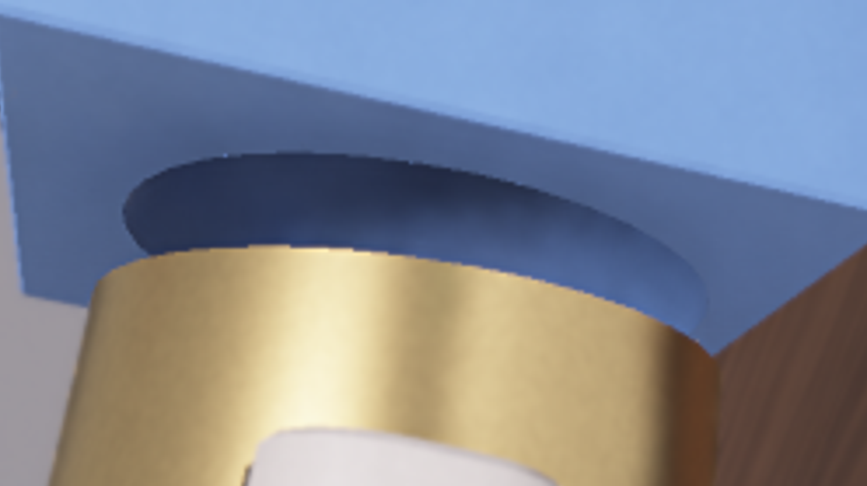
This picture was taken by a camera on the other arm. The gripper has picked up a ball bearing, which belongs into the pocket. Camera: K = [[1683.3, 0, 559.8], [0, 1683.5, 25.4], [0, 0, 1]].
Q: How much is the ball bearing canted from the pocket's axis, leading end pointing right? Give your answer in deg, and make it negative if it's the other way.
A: -2
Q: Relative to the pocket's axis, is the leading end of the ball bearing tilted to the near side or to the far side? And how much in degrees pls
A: 1° to the near side
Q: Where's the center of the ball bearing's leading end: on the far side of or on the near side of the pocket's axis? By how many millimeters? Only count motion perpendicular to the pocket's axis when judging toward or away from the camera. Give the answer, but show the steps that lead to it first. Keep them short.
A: Leading end at (408, 349), pocket at (416, 271)
Gap along the axis ≈ 7.1 mm
Pushed straight in, it lands at (426, 247)
Its miss has a component of 25.9 px to the near side
Scale that way ≈ 4.65 px/mm
Offset = 25.9 / 4.65 = 5.6 mm
Answer: 5.6 mm to the near side
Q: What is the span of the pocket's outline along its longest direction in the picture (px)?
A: 590
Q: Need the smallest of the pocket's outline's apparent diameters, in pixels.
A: 186
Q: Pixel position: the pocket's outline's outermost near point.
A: (434, 165)
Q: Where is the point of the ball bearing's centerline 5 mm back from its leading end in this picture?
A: (397, 426)
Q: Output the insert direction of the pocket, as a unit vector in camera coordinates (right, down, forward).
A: [0.13, -0.88, 0.45]
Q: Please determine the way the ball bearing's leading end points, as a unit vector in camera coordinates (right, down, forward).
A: [0.11, -0.90, 0.43]
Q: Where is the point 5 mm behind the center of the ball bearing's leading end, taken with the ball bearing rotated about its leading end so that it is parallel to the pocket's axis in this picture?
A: (395, 425)
